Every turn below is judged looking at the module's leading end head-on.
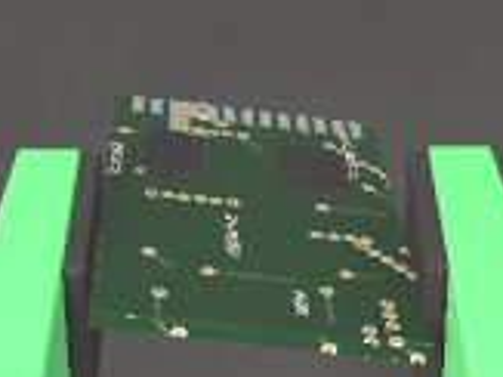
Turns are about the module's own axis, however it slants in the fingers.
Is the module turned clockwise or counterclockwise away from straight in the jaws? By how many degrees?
Counterclockwise, 8.7 degrees
